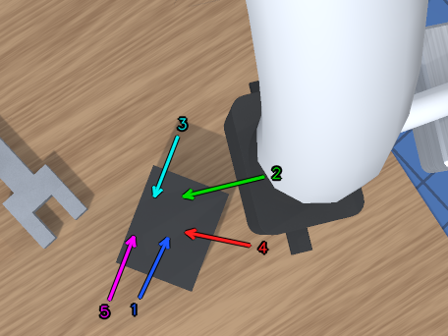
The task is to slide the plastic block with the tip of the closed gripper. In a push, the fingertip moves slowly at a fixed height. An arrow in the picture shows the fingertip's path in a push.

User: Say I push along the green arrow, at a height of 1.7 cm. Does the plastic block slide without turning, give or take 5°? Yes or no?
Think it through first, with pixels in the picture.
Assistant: The push goes from (263, 176) to (184, 196).
In the picture, it goes mostly left.
The center of mass is at (172, 228).
The push's line passes above the center of mass.
Pushing left, above the center of mass, turns it counterclockwise.
Answer: No
